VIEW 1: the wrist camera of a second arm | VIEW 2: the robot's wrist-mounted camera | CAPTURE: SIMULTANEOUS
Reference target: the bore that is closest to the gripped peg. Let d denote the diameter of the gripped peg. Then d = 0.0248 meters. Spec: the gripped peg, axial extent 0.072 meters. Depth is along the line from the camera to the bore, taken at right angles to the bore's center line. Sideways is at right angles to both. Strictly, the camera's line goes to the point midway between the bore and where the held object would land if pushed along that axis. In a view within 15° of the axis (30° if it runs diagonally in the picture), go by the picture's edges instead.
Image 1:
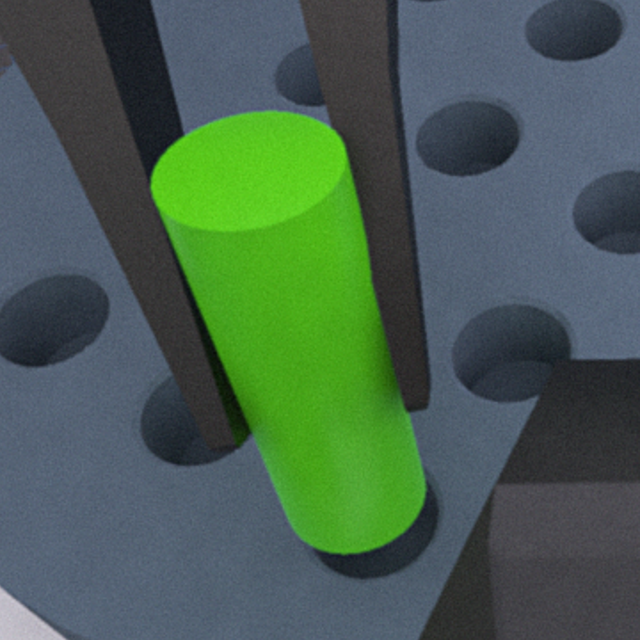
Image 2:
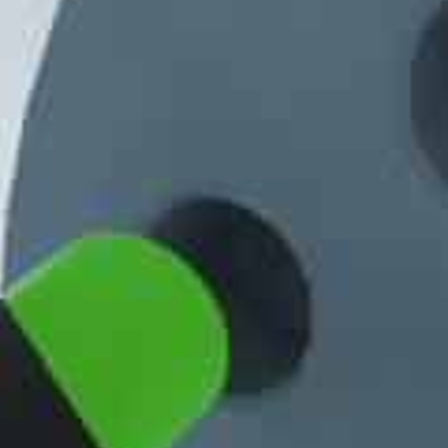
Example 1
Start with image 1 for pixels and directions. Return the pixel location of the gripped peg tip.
(356, 494)

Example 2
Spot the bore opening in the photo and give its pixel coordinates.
(372, 515)

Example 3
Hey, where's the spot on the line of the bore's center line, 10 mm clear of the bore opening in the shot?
(360, 490)

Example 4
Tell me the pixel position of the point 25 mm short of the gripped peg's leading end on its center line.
(326, 404)

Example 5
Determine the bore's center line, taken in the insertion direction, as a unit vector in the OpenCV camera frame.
[0.04, 0.53, 0.85]

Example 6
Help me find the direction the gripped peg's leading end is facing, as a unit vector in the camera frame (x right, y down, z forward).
[0.02, 0.64, 0.76]

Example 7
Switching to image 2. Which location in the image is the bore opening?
(214, 302)

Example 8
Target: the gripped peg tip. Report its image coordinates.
(130, 332)

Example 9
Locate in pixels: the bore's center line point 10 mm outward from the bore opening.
(165, 331)

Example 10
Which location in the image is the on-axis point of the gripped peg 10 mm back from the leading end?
(86, 370)

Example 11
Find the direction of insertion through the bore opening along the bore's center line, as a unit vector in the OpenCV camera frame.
[0.68, -0.40, 0.61]

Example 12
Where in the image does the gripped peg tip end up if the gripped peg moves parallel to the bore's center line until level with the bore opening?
(197, 295)

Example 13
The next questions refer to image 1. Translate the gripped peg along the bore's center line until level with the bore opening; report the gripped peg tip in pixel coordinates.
(372, 527)

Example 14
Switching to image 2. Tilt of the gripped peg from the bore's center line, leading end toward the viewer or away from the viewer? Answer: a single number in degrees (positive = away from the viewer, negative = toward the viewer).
+4

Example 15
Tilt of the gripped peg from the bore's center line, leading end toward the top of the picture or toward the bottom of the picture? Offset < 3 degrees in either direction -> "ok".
Up

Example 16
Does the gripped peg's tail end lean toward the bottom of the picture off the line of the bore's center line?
Yes

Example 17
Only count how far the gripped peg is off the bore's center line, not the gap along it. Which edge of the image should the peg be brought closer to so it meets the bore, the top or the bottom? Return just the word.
bottom

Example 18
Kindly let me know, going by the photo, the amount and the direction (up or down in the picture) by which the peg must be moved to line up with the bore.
Down, 1.9 mm
